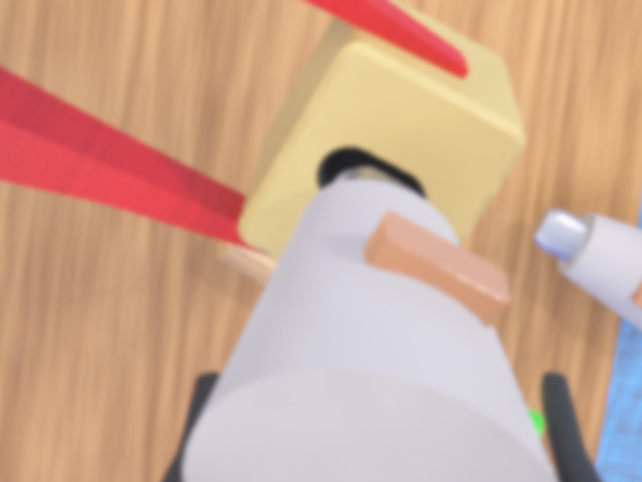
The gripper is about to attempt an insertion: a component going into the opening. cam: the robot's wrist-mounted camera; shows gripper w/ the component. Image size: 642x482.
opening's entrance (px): [371, 188]
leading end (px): [381, 193]
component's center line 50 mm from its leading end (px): [381, 328]
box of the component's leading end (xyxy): [346, 167, 416, 219]
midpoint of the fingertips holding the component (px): [381, 387]
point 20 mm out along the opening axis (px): [369, 234]
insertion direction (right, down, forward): [0.01, -0.33, 0.94]
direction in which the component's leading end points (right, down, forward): [0.00, -0.33, 0.94]
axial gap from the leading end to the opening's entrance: 2.0 mm
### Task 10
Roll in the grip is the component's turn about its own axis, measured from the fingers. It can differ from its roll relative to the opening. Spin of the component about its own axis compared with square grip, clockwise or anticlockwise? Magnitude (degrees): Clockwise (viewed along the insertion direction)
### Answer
clockwise, 31°
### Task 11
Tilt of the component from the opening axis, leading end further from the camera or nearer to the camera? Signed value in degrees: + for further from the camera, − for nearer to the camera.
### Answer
0
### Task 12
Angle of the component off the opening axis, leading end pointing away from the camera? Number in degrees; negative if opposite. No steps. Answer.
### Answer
0
